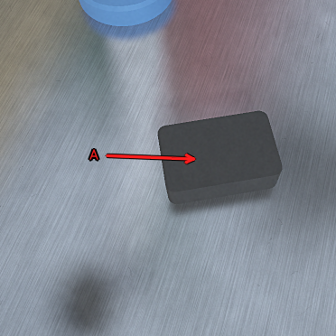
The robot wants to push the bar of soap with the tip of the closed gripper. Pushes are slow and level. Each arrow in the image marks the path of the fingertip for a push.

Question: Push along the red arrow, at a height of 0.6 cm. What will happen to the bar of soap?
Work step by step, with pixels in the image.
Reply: The push goes from [107, 155] to [193, 159].
In the image, it goes mostly right.
The center of mass is at [218, 157].
The push's line passes through the center of mass.
Pushing right, through the center of mass, slides it with almost no turn.
Answer: It slides along with almost no turn.
